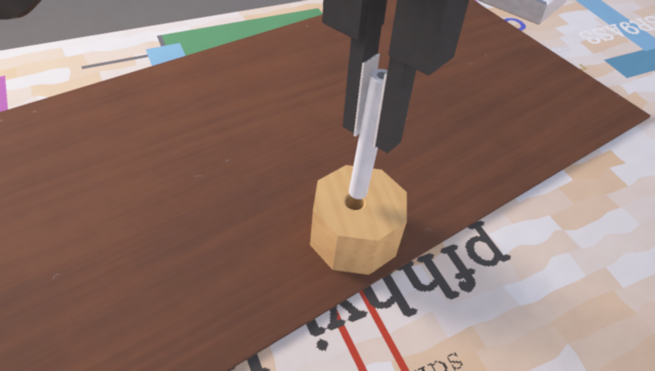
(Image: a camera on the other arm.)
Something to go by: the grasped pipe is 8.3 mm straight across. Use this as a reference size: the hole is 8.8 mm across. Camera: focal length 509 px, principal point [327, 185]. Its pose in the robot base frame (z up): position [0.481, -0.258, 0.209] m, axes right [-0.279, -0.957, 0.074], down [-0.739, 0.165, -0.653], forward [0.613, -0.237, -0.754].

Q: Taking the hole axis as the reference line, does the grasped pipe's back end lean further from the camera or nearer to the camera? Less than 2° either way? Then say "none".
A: none
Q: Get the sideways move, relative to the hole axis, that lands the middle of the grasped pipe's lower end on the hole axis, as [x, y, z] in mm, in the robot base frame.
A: [-0.1, 0.7, 0.0]
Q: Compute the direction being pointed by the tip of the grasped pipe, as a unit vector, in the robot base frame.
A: [-0.01, 0.02, -1.00]
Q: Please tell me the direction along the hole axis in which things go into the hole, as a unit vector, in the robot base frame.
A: [0.00, 0.00, -1.00]
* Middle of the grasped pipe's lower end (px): [358, 192]
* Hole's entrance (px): [354, 201]
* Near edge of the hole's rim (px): [353, 209]
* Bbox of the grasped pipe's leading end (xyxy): [348, 185, 367, 199]
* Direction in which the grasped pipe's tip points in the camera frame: [-0.09, 0.66, 0.74]
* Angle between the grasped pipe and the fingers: 3°
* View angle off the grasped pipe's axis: 42°
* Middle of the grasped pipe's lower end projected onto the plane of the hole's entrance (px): [356, 201]
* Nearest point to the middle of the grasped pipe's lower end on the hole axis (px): [356, 192]
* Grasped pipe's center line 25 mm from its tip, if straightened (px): [365, 153]
